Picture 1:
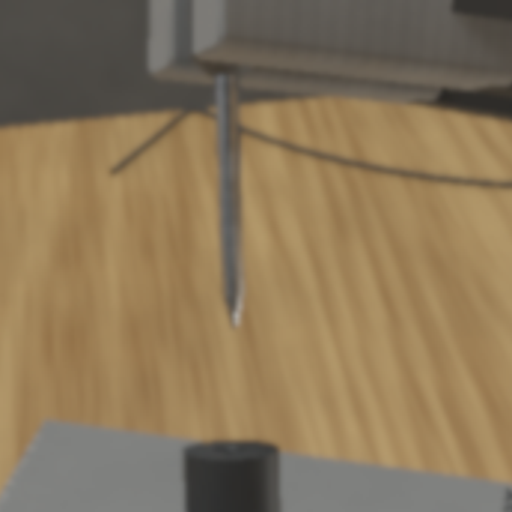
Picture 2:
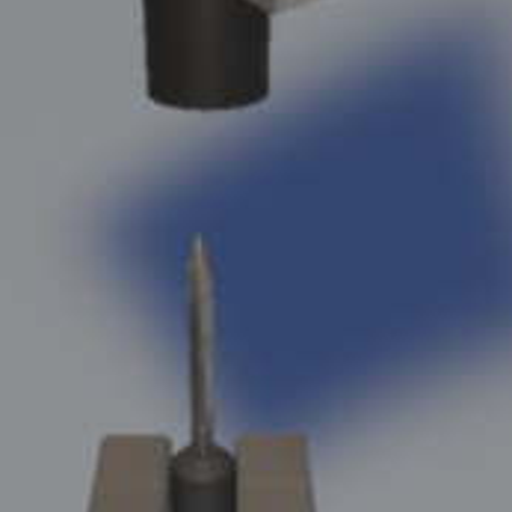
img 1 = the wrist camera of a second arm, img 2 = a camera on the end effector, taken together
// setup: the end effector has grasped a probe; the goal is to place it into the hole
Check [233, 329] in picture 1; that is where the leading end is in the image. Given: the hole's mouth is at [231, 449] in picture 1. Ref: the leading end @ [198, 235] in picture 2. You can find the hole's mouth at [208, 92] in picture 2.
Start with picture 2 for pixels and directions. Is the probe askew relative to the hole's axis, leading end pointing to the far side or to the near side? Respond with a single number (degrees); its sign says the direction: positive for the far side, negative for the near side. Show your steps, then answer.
Leading end at [198, 235]
30 mm back along its center line: [203, 475]
If it were straight, that would be at [203, 474]
The difference has a component of 0.7 px to the near side
At about 4.81 px/mm, that's 0.7 / 4.81 = 0.1 mm
Its back end leans asin(0.1 / 30) = 0° that way
Answer: 0
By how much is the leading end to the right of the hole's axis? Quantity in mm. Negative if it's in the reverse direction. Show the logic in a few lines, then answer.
Leading end at [198, 235], hole at [208, 92]
Gap along the axis ≈ 13.8 mm
Pushed straight in, it lands at [195, 95]
Its miss has a component of 12.6 px left
Scale that way ≈ 10.46 px/mm
Offset = 12.6 / 10.46 = 1.2 mm
Answer: -1.2
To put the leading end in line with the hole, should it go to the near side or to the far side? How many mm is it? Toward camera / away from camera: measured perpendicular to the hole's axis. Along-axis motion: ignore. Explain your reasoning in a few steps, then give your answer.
Picture 2: leading end at [198, 235], hole at [208, 92]
Picture 1: leading end at [233, 329], hole at [231, 449]
Let g be the gap along the axis, d the offset away from picture 2's camera, and s the offset to the right in picture 2
s ≈ -1.2 mm
In picture 2 it looks 13.5 mm out along the axis: 0.96 g - 0.27 d = 13.5
In picture 1 it looks 0.7 mm across the axis (right is positive): -0.95 d + 0.31 s = 0.7
Solving: g = 13.7 mm, d = -1.1 mm
Answer: 1.1 mm to the far side
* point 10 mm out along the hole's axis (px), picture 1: [228, 363]
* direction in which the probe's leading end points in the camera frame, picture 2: [0.00, -0.79, -0.61]
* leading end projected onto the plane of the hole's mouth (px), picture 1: [236, 446]
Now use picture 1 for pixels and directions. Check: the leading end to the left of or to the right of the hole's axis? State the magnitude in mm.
0.7 mm right
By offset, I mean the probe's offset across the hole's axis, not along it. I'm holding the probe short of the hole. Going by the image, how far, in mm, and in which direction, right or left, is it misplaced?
0.7 mm, right
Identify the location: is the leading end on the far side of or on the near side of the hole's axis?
far side
